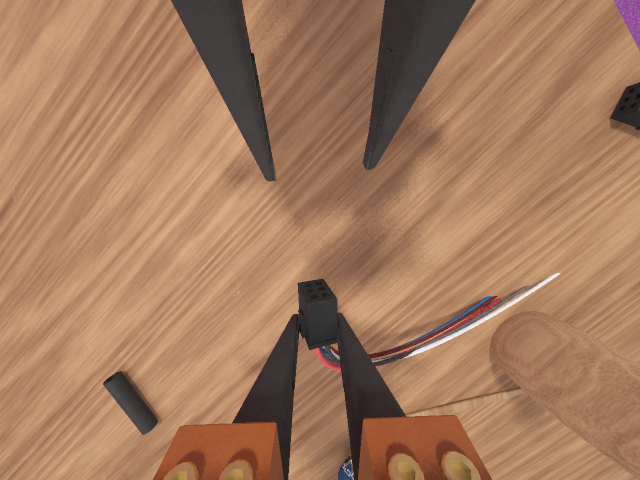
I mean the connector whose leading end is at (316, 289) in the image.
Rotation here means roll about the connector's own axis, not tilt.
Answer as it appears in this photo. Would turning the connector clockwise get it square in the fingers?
yes
